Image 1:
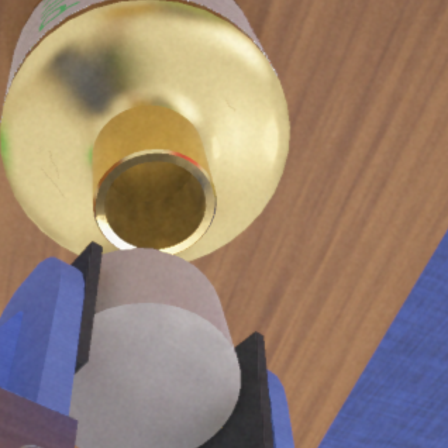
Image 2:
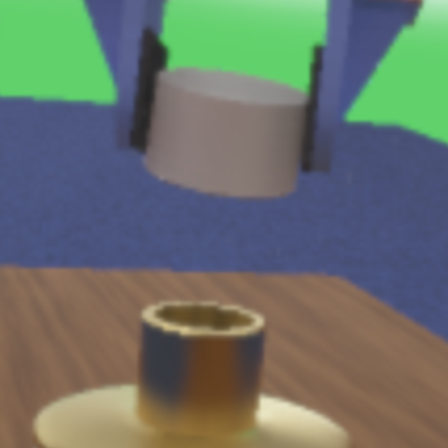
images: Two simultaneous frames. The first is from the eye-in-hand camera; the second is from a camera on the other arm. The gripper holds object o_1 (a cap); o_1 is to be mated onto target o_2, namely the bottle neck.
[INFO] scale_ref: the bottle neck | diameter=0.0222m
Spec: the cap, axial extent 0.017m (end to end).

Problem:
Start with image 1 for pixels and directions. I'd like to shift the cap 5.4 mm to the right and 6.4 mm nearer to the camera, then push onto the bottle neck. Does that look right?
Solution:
No. Swing the cap's back end 9 degrees further from the camera, pivoting on its leading end. Then make that move, and slide it straight on.
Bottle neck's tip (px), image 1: [155, 207]
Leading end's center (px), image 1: [136, 325]
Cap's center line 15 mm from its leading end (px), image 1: [142, 381]
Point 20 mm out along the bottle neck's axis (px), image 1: [164, 274]
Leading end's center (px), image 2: [219, 175]
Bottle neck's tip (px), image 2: [204, 316]
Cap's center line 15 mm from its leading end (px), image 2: [233, 94]
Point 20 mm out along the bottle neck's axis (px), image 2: [213, 205]
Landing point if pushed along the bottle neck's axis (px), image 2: [208, 306]
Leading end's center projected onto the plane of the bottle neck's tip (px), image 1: [129, 240]
